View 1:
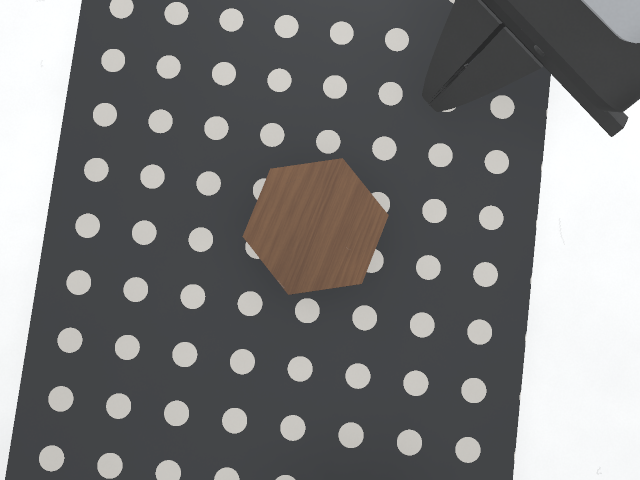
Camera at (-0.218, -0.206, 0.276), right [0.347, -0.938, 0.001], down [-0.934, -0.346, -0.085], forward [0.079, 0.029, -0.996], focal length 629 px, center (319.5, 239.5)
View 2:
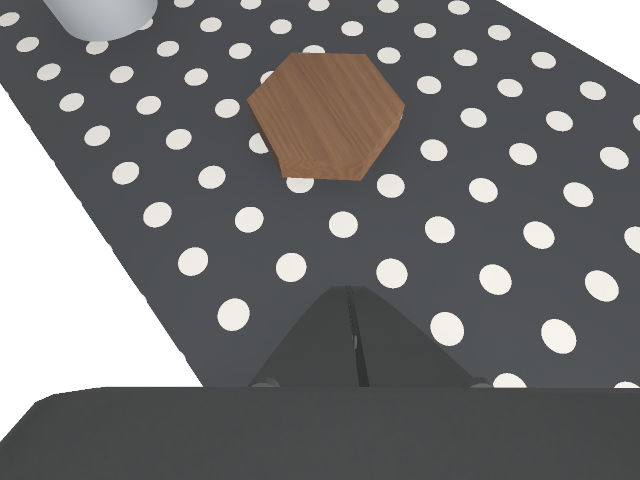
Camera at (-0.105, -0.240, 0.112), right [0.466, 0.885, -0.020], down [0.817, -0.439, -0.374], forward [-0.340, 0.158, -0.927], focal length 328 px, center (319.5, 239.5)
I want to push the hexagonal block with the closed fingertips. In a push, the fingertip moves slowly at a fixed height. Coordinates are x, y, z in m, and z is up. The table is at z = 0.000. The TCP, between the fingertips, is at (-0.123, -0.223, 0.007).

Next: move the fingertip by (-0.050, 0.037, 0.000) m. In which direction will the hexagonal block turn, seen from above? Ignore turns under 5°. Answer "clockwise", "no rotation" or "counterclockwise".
counterclockwise
